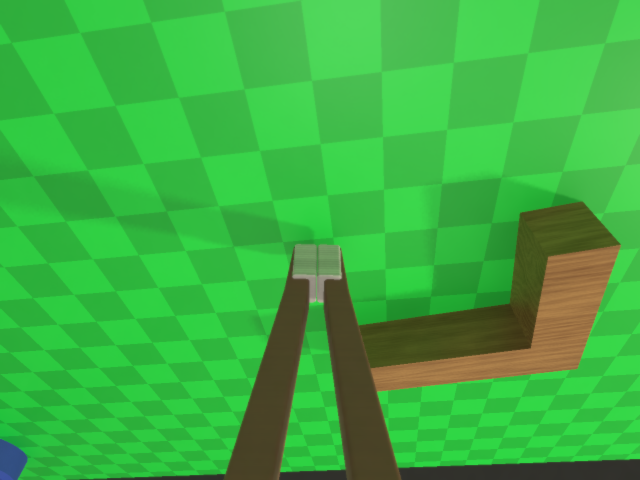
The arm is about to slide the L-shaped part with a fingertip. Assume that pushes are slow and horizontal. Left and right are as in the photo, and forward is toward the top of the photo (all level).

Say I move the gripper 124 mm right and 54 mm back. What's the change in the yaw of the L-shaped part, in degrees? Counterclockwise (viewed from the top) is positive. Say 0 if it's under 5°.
-24
